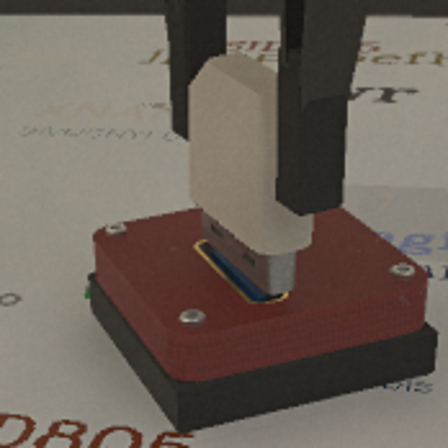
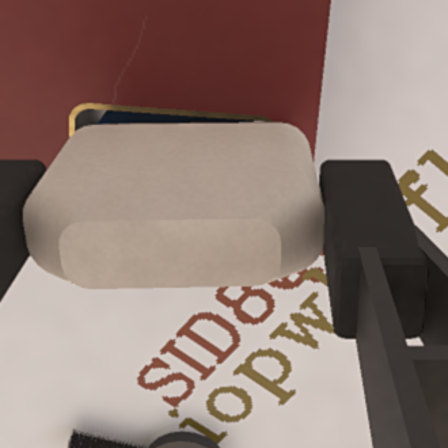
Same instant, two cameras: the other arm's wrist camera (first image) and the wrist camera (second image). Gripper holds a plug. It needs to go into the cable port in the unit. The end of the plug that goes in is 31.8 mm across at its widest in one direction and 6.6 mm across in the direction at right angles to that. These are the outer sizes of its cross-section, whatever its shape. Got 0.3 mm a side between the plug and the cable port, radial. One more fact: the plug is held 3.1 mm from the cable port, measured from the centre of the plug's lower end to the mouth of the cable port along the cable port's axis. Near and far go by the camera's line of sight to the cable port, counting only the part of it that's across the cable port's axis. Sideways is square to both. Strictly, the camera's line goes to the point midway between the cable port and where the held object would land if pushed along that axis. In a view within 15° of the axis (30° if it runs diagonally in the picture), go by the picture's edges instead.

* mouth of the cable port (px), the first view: [239, 269]
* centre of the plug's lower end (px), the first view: [246, 261]
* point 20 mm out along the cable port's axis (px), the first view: [238, 175]
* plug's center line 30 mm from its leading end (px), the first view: [250, 114]
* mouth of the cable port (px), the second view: [174, 135]
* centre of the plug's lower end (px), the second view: [193, 142]
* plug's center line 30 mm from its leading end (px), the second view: [177, 224]
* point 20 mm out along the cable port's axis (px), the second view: [156, 184]
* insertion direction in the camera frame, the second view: [0.00, -0.42, 0.91]
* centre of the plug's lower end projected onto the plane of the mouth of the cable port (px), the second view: [195, 136]
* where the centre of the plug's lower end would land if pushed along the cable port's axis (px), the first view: [246, 275]

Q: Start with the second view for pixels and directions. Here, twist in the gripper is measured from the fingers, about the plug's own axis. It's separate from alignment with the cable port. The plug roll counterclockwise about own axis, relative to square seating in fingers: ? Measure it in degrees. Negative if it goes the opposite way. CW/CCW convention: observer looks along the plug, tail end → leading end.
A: 0

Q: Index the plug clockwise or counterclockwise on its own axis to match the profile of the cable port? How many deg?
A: clockwise, 4°

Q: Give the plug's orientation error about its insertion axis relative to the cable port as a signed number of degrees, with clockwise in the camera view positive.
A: -4°

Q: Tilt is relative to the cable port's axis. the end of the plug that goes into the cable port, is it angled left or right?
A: left

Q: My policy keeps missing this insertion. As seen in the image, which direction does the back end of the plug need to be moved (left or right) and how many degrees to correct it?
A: Left, 2 degrees

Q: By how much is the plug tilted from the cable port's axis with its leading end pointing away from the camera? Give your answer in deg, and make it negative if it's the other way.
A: 1

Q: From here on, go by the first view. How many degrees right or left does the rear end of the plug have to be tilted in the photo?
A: 2° left.

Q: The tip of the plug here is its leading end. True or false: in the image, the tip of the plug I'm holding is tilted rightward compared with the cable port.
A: False
